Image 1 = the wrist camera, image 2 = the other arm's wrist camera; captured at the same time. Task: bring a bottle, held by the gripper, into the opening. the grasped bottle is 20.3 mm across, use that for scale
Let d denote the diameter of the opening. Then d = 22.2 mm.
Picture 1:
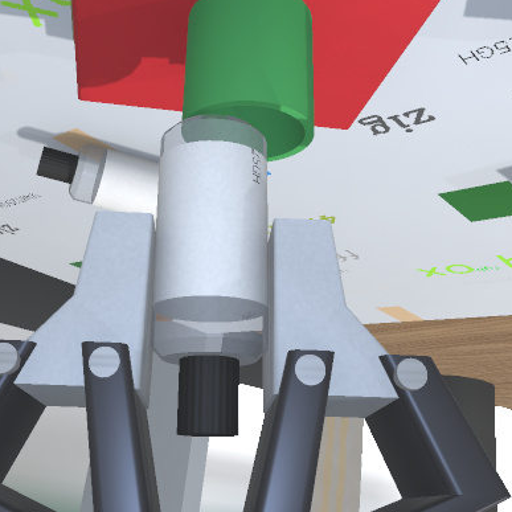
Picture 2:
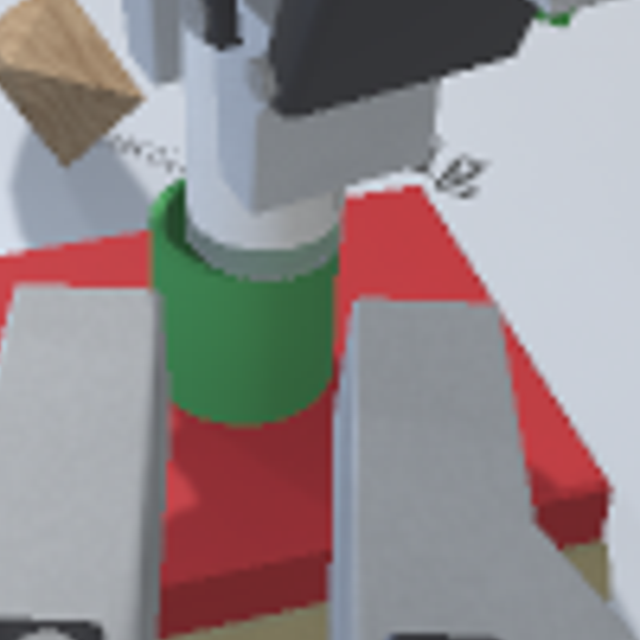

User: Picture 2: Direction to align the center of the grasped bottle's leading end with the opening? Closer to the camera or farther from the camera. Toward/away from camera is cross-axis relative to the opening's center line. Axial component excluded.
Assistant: Farther
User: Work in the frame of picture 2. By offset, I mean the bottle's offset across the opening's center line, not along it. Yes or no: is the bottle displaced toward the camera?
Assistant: Yes
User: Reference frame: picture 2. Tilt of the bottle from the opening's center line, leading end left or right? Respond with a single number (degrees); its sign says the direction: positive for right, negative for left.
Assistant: 0
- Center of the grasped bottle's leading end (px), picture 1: [213, 134]
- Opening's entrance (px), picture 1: [247, 134]
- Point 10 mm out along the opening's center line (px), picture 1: [246, 181]
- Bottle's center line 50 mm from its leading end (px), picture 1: [208, 404]
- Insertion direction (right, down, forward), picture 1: [0.04, -0.92, 0.39]
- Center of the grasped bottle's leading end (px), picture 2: [265, 243]
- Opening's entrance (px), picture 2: [244, 218]
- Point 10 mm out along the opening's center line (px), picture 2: [244, 157]
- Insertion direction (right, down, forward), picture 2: [-0.02, 0.79, 0.61]
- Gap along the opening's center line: 0.3 mm
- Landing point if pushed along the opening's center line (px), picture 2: [265, 245]
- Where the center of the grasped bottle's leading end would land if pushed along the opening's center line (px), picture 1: [213, 133]
